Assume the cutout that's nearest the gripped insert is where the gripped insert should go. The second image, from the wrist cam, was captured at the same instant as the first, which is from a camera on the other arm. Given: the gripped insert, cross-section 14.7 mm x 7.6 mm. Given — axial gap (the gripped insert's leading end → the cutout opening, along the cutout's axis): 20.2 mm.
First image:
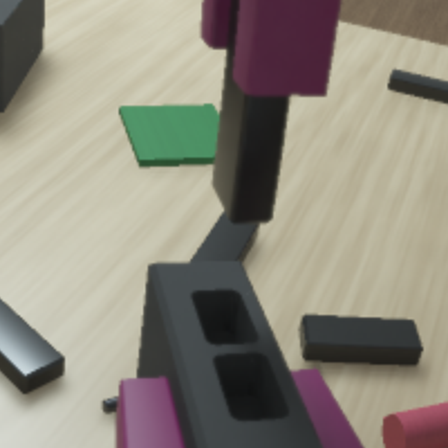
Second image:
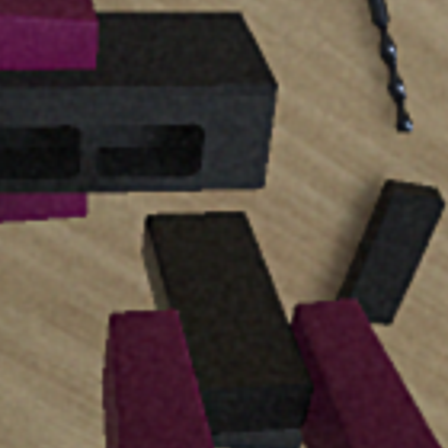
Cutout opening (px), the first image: [223, 315]
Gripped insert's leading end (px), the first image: [240, 206]
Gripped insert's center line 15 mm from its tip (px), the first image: [251, 123]
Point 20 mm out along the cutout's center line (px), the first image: [238, 217]
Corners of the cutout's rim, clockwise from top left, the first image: [188, 290], [238, 288], [261, 342], [207, 345]
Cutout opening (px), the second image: [150, 151]
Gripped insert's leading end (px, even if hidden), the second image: [192, 230]
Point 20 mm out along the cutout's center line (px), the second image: [170, 223]
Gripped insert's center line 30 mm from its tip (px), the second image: [238, 370]
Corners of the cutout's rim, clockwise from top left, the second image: [99, 125], [206, 123], [200, 176], [95, 178]
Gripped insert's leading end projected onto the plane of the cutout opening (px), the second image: [171, 157]
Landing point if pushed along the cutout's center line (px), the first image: [225, 305]
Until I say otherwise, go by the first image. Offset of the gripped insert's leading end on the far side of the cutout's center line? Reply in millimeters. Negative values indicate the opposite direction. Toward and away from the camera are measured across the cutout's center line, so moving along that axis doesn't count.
3
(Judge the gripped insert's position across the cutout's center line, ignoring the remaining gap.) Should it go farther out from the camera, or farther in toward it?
Farther in toward the camera, 3 mm.
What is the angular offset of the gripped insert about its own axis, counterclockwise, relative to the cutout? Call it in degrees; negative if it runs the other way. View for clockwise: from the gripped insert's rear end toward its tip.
-1
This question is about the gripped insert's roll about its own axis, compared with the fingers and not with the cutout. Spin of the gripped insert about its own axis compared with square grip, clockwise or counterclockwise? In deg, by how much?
0°
